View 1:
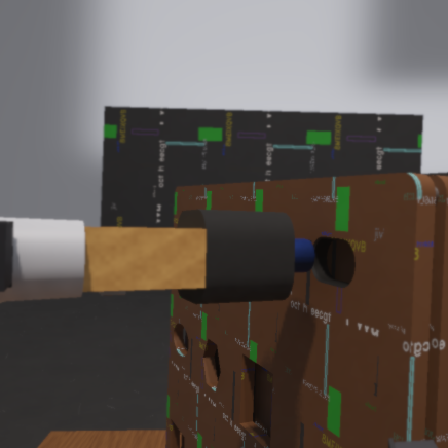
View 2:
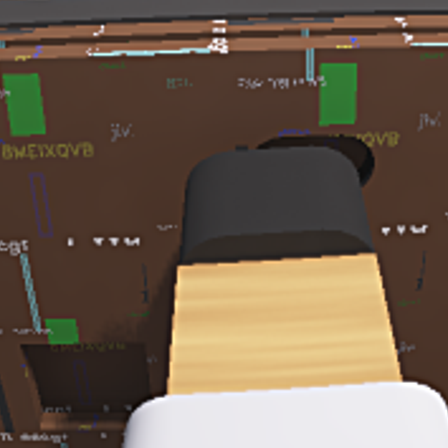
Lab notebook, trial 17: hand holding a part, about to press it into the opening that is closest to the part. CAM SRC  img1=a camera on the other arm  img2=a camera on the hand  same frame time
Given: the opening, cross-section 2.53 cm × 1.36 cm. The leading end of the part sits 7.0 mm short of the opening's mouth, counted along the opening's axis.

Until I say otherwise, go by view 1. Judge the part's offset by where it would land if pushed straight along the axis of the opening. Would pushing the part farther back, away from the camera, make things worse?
Yes
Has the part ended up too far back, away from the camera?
Yes
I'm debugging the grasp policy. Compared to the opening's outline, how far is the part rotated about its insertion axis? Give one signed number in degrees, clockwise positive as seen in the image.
-3°
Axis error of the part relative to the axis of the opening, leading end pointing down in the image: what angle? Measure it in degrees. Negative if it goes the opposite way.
0
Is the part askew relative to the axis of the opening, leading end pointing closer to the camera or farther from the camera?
closer
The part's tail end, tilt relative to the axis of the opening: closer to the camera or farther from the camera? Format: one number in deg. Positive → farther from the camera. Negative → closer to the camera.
2
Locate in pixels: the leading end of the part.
(299, 254)
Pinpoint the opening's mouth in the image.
(331, 261)
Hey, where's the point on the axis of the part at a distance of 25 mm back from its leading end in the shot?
(225, 255)
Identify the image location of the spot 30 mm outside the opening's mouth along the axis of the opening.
(243, 262)
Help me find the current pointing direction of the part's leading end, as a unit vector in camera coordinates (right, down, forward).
[0.89, 0.03, 0.46]
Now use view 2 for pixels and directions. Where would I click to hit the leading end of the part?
(272, 181)
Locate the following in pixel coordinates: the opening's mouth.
(311, 167)
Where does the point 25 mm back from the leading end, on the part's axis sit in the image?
(276, 257)
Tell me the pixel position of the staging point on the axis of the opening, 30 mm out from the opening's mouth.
(328, 253)
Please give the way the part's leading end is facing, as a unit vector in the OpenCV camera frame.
[-0.03, -0.47, 0.88]
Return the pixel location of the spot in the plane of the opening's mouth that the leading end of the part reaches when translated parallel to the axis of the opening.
(269, 163)
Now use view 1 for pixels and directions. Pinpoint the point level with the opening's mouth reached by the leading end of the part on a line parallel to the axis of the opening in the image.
(317, 254)
